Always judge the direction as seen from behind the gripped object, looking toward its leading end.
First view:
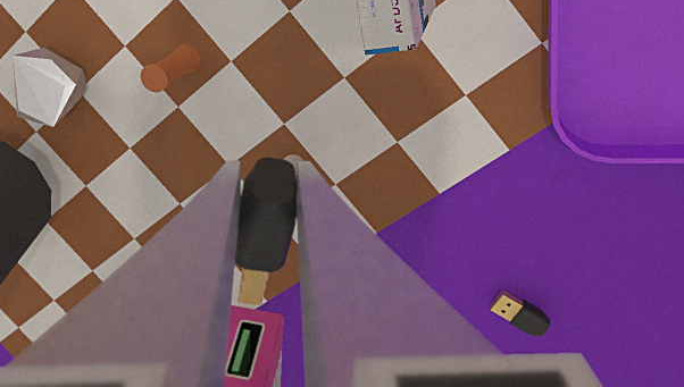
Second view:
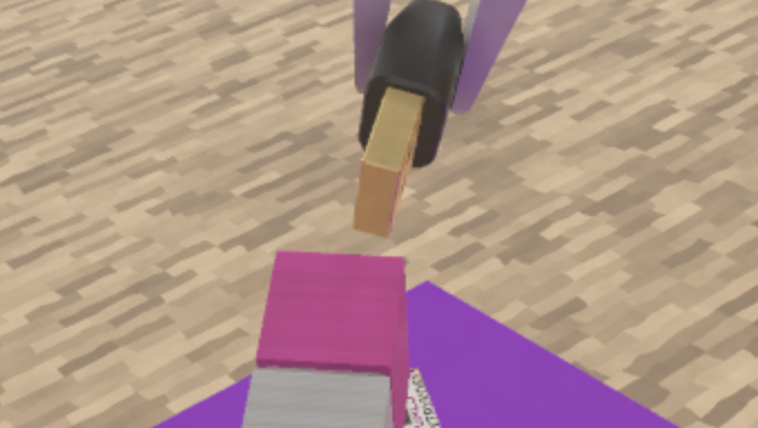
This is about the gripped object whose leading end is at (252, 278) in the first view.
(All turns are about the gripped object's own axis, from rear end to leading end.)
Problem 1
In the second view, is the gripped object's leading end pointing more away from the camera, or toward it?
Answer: Toward
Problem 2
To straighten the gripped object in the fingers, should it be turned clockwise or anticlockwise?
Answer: Anticlockwise
